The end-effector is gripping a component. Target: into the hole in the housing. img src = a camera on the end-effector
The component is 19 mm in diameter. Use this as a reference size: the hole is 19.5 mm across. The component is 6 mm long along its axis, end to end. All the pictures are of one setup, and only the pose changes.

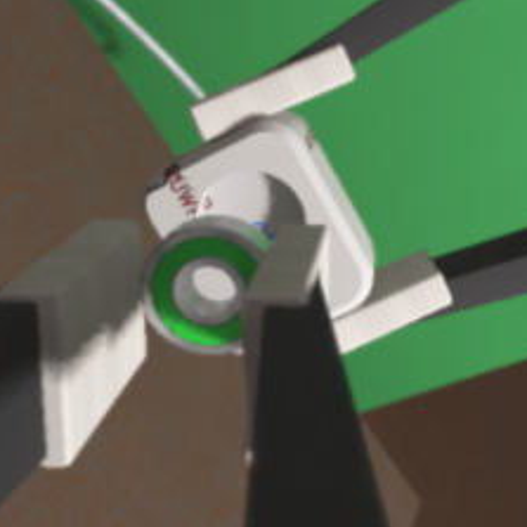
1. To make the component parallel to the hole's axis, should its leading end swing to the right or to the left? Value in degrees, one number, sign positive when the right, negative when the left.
0
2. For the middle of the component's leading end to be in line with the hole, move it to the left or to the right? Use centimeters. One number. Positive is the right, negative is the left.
0.00

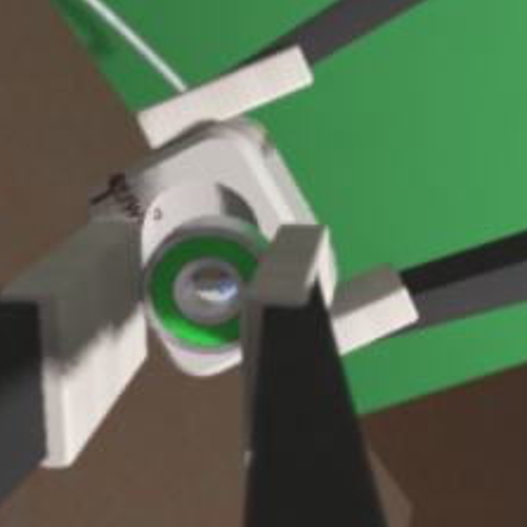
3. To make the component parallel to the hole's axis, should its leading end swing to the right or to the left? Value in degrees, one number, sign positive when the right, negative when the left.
+3
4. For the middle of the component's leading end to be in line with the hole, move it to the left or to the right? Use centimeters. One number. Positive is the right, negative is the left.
-0.66

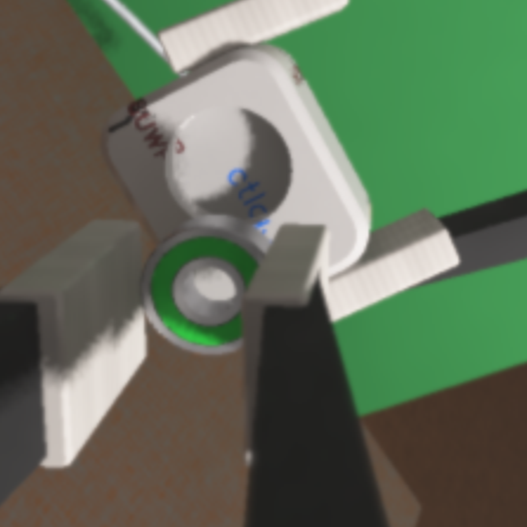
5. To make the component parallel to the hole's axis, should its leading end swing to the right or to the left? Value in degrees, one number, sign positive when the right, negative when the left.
0

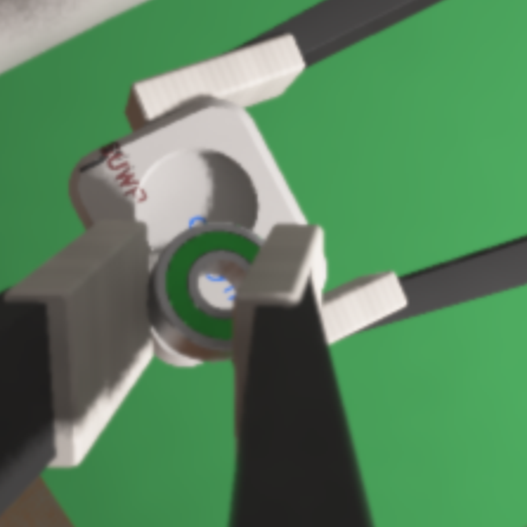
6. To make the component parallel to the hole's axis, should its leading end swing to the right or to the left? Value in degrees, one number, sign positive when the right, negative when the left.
+14
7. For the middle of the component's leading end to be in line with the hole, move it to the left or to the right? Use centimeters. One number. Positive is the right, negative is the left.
-0.24
